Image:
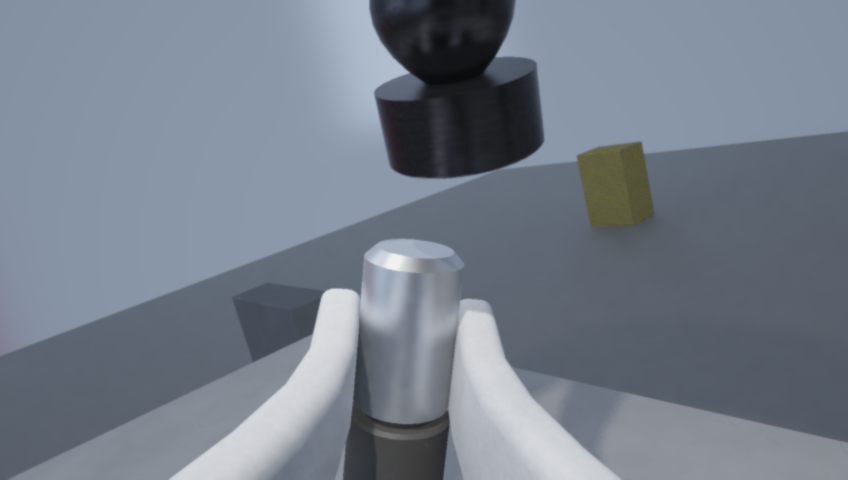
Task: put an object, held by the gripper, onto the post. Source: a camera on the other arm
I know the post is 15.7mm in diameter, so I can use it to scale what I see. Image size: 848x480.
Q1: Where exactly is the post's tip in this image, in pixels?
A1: [415, 248]
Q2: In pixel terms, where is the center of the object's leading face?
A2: [465, 150]
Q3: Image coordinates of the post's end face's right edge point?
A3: [454, 252]
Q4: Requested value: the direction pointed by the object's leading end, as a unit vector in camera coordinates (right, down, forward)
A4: [0.18, 0.89, 0.42]
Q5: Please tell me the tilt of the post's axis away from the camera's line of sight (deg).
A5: 77°
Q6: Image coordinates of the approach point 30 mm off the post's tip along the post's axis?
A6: [435, 49]
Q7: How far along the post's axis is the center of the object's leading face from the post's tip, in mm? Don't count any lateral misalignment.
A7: 16 mm
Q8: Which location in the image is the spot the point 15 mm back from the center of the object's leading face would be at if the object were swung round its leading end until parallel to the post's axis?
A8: [478, 38]
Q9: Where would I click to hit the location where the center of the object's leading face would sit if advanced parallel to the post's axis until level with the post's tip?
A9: [453, 264]
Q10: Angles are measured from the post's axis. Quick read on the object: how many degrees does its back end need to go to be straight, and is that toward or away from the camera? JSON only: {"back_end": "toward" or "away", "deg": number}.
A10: {"back_end": "away", "deg": 14}
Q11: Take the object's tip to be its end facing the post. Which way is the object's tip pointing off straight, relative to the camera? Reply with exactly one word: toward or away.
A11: away
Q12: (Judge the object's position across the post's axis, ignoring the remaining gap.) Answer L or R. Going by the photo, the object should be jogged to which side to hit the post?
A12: L
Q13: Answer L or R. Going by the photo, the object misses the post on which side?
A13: R
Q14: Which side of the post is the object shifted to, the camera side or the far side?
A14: The camera side, 7 mm.
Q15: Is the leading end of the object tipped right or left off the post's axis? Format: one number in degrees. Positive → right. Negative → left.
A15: 15
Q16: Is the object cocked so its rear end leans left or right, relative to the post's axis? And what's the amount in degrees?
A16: left, 15°
